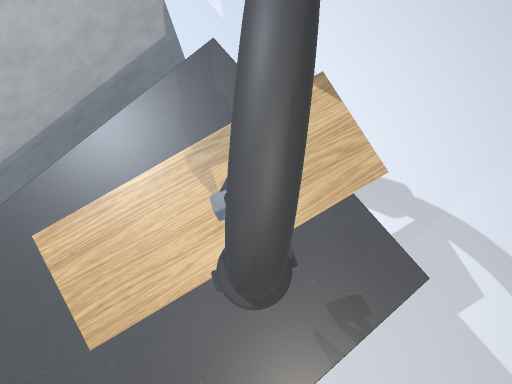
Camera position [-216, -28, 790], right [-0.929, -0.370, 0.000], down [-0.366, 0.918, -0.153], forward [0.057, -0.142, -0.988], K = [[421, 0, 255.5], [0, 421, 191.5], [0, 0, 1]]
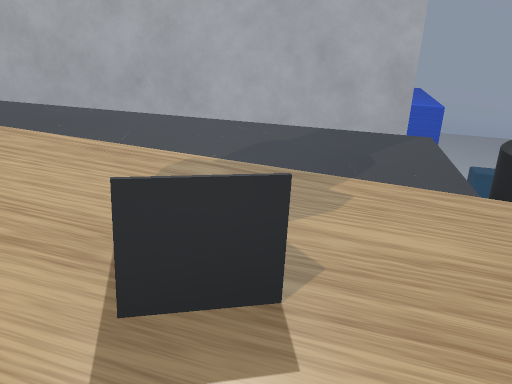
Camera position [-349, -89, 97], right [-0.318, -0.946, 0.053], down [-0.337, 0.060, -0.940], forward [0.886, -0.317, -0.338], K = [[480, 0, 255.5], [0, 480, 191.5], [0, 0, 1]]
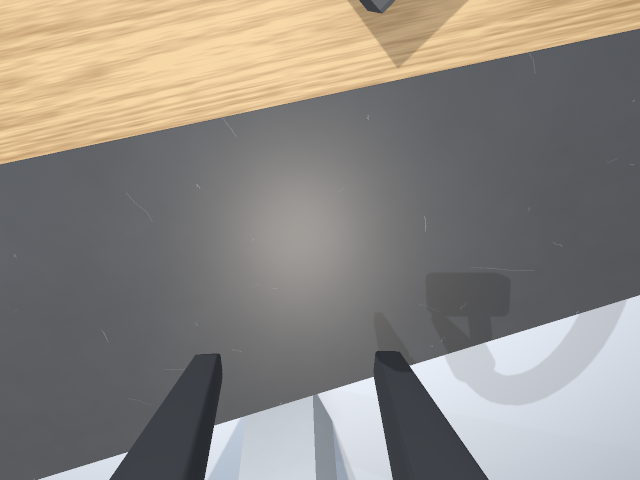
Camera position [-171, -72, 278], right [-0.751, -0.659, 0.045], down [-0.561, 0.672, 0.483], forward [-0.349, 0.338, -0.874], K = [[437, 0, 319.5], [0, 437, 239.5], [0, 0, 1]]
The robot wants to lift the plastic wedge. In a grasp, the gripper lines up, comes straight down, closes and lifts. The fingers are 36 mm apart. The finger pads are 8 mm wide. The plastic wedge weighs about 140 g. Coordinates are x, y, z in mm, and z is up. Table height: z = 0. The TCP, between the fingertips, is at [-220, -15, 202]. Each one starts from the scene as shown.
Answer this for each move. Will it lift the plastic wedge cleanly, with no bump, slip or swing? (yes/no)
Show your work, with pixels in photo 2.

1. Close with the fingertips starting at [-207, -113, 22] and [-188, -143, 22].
Open fingertips: [175, 256] and [244, 225]
Their height above the table: 22 mm
Way in: a finger hits the plastic wedge at [167, 176].
Answer: no

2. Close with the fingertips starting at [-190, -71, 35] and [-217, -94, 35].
Open fingertips: [35, 209] and [114, 238]
Their height above the table: 35 mm
Way in: clear.
Between the pads: nothing. They close 4 mm to the side of it.
Answer: no
